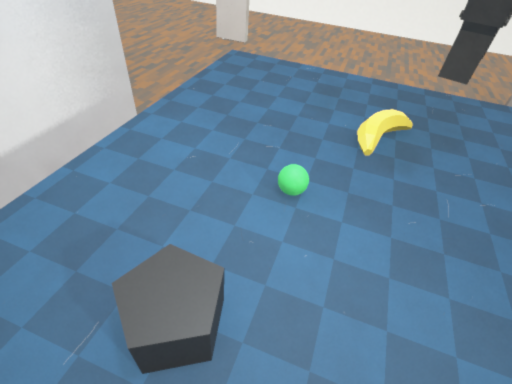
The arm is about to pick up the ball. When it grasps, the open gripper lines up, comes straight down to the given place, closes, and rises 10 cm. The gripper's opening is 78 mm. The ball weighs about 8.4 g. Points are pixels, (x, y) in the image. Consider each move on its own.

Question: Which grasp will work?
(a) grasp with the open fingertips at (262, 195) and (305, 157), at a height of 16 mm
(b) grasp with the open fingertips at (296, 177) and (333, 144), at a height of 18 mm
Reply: (a)

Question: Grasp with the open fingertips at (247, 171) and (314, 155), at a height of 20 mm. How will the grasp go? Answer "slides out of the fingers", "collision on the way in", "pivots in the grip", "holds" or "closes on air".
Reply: slides out of the fingers

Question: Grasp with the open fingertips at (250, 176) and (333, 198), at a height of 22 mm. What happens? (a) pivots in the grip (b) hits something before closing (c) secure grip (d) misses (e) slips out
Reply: e

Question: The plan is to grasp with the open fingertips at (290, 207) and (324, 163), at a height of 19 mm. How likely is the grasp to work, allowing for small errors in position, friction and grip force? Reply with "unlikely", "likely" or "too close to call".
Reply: too close to call

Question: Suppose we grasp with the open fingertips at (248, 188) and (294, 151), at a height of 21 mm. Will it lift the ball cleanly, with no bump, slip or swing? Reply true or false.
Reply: false

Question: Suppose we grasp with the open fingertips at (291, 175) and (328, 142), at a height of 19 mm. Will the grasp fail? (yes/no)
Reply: yes

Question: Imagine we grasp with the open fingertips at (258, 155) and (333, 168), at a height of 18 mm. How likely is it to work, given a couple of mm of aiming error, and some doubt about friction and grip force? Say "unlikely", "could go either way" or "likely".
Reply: unlikely

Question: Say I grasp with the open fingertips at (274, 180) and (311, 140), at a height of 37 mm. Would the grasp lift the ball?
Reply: No
